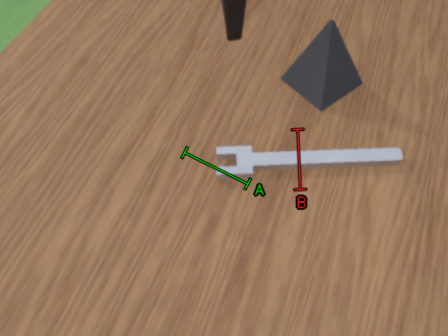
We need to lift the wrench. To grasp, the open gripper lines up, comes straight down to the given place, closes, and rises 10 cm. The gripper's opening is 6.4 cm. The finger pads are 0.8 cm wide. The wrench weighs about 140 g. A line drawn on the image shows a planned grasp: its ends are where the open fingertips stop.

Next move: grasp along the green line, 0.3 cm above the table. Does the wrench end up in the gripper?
No.
